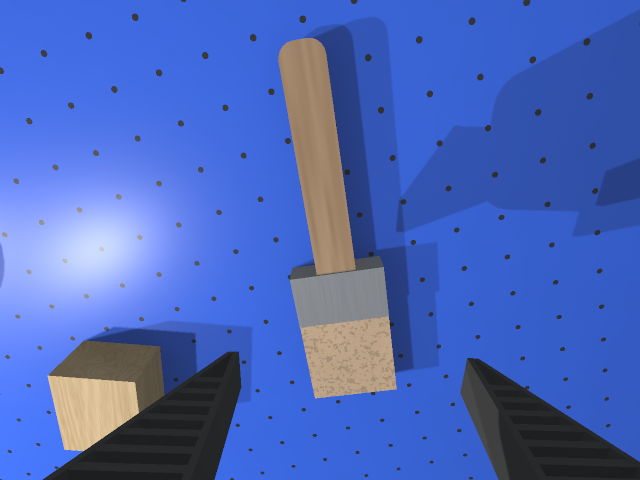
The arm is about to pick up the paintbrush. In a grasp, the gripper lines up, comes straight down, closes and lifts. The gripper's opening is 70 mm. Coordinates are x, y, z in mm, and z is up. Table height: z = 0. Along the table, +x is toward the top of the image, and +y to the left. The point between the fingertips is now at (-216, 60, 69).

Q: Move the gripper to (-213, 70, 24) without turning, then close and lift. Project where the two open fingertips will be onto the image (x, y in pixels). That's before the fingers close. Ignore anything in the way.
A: (241, 290) and (405, 294)

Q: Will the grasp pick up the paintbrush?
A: No.

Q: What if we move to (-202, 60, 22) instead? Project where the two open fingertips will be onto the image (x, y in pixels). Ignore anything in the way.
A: (262, 264) and (427, 268)

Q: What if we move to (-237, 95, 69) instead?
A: (141, 418) and (350, 424)

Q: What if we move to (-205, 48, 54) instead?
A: (284, 313) and (488, 318)

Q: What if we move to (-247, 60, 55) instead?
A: (254, 409) and (438, 415)

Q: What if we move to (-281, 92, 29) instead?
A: (204, 418) and (349, 423)

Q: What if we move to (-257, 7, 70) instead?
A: (400, 466) and (601, 472)
